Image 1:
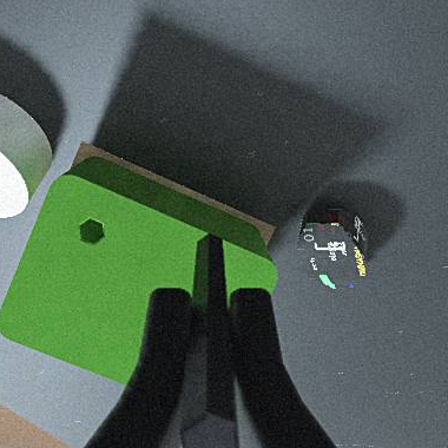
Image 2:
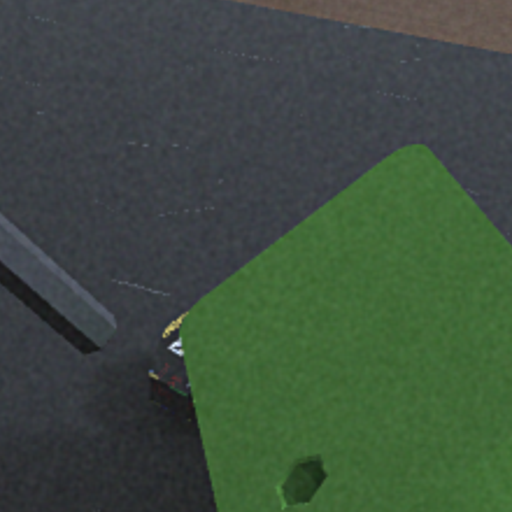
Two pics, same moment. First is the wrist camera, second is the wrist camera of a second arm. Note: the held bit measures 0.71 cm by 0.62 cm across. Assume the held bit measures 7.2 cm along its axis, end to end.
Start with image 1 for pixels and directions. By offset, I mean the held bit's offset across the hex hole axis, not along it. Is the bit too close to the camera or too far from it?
Too close
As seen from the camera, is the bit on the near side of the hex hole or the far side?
near
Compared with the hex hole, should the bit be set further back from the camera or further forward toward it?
Further back
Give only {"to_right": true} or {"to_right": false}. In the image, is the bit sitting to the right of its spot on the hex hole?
{"to_right": true}
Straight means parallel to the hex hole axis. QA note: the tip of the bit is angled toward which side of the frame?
Right
